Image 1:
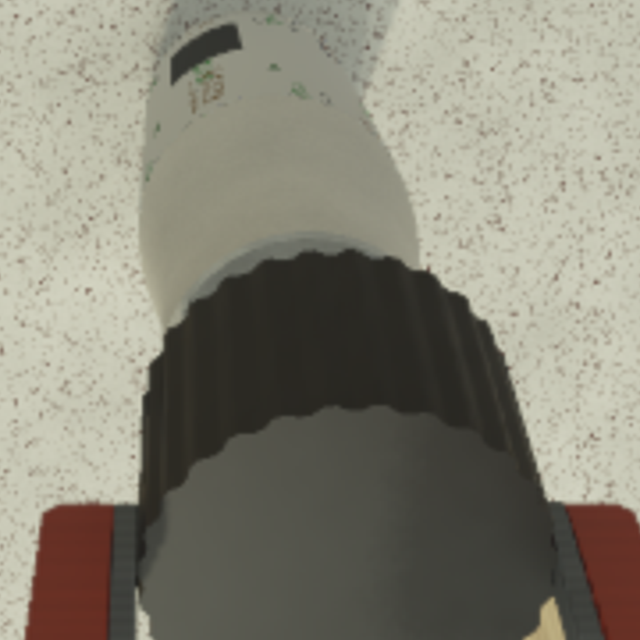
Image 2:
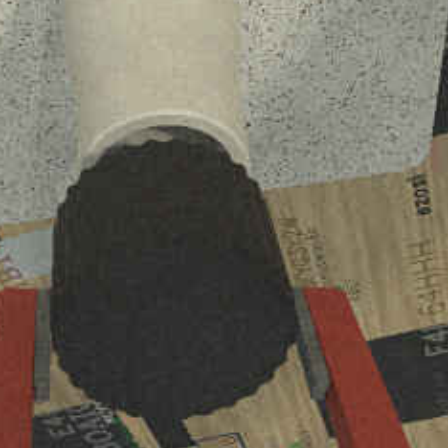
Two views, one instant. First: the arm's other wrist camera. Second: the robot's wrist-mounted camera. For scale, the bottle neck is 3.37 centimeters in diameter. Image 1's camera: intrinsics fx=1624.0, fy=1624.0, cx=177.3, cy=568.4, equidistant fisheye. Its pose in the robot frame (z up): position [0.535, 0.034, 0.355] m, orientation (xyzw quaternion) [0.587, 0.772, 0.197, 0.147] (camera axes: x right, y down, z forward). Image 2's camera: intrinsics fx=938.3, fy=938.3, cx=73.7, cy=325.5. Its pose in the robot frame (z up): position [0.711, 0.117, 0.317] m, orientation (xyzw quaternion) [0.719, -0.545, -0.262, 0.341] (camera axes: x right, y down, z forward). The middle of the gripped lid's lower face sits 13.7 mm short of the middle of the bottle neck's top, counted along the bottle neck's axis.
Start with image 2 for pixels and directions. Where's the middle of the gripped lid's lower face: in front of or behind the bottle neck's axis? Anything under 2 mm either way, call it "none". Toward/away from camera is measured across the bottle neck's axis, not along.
none
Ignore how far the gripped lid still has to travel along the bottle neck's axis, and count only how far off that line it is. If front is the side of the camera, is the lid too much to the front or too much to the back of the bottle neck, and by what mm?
Too much to the back, 0.7 mm.
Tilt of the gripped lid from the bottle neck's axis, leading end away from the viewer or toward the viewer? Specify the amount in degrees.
away, 11°
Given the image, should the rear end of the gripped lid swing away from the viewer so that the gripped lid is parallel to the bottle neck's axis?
yes
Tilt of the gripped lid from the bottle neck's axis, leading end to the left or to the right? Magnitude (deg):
left, 2°
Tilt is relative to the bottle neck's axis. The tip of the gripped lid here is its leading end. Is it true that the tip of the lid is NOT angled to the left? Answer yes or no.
no
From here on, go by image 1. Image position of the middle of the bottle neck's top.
(306, 372)
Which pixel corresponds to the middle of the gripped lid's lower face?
(327, 411)
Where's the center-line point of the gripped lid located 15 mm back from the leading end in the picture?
(338, 496)
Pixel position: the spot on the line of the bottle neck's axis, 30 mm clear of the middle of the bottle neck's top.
(329, 484)
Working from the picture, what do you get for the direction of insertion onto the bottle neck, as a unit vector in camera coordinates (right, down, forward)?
[-0.01, -0.48, 0.88]
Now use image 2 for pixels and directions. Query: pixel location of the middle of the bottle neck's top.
(163, 181)
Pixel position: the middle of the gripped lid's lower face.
(161, 235)
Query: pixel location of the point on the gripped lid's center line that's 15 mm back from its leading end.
(167, 284)
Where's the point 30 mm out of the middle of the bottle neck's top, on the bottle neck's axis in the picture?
(173, 299)
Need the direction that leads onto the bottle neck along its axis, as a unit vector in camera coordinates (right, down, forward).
[0.00, -0.78, 0.63]
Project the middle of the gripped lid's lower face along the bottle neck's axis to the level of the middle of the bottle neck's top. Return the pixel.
(157, 184)
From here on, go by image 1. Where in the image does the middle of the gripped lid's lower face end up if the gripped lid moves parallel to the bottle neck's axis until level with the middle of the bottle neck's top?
(316, 365)
